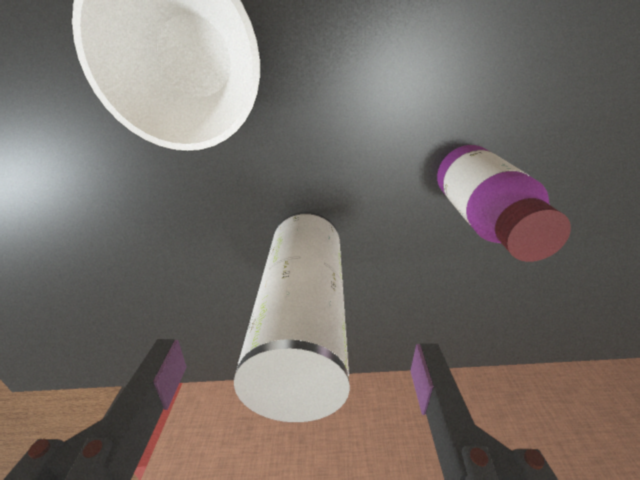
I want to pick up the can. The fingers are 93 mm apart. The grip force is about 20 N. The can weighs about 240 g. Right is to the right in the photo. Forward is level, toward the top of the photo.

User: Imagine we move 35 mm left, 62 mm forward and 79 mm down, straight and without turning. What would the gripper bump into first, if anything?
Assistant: Nothing
